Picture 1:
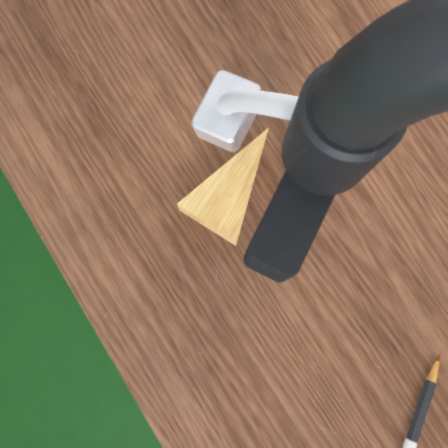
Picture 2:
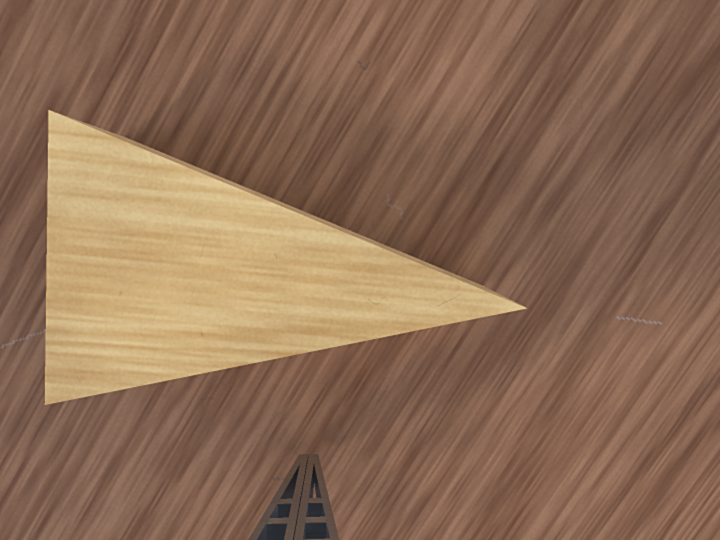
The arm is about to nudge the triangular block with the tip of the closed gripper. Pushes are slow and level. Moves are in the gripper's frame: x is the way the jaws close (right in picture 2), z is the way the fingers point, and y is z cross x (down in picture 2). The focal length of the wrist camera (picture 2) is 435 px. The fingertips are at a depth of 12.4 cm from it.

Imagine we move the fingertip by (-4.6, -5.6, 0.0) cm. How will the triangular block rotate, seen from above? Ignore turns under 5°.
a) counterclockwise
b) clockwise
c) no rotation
b
